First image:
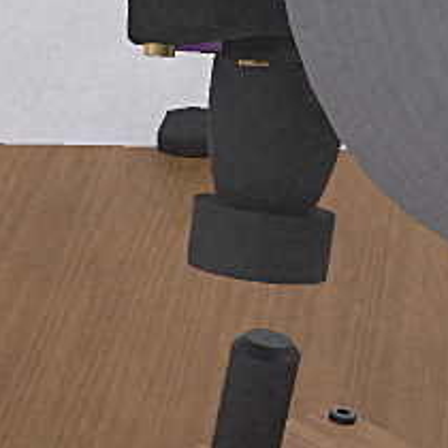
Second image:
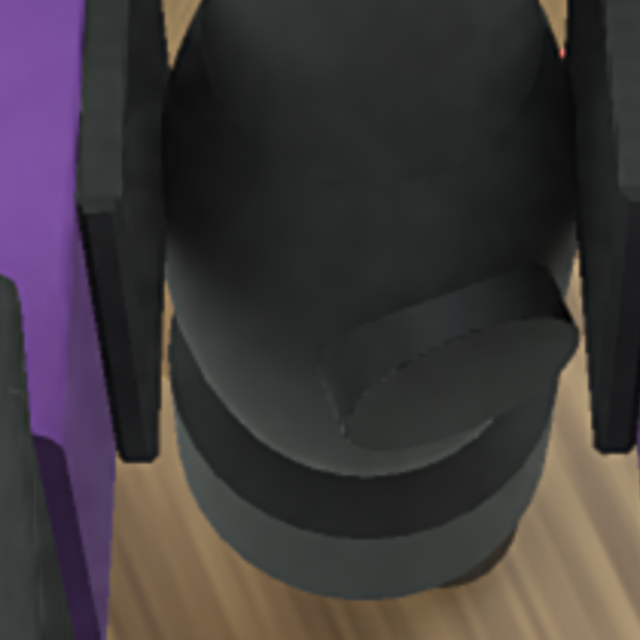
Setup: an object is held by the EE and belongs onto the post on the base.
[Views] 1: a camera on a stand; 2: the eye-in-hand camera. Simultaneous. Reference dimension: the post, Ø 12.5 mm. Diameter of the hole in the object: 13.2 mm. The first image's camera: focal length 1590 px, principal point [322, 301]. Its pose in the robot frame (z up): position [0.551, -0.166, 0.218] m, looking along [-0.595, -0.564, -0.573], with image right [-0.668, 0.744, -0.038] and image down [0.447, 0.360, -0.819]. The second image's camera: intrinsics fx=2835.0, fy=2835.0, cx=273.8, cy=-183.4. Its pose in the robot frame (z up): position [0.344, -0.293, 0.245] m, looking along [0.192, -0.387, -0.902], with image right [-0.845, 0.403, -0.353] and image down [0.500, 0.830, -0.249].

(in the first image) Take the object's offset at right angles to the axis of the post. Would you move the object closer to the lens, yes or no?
No
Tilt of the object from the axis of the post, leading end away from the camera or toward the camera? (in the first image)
toward
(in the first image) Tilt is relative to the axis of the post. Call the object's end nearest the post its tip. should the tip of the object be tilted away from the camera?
yes
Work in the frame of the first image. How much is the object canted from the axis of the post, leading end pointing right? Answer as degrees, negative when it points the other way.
4
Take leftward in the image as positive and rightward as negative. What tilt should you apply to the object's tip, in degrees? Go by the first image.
4°
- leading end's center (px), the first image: [256, 270]
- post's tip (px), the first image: [268, 338]
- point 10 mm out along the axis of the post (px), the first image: [279, 285]
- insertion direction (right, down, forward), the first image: [-0.20, 0.92, 0.32]
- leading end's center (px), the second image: [362, 419]
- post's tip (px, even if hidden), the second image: [451, 426]
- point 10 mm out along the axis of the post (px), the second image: [455, 394]
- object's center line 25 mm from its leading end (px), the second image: [366, 253]
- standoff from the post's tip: 1.35 cm
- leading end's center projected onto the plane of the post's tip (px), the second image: [362, 461]
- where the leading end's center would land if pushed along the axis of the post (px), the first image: [241, 342]
